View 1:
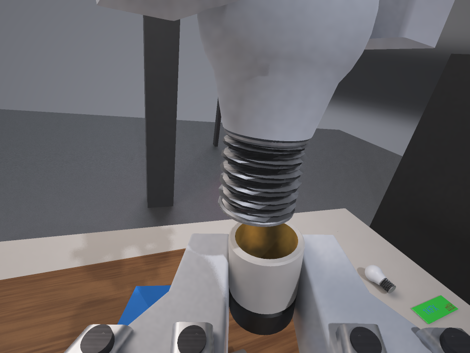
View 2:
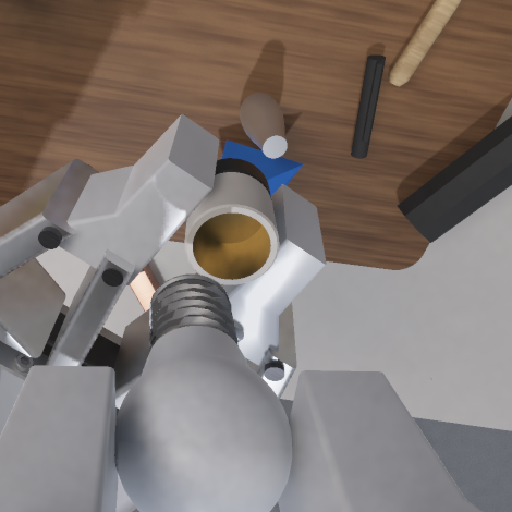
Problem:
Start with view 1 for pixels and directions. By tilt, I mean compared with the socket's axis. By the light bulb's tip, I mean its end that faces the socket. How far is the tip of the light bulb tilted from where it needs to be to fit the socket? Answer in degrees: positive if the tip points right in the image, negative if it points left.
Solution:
-5°

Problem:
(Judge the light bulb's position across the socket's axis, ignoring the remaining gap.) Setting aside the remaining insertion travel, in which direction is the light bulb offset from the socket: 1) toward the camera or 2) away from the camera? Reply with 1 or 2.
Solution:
1

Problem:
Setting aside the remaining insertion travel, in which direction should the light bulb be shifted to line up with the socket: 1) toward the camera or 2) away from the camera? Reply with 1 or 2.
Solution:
2

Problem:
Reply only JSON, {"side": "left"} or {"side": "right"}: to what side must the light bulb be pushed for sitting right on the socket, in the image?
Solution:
{"side": "right"}

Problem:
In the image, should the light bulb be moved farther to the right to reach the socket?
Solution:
Yes

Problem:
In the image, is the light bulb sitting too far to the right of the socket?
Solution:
No

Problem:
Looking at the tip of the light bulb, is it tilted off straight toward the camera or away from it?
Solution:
Toward

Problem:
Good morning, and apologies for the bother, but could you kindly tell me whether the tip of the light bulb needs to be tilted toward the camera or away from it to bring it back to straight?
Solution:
Away
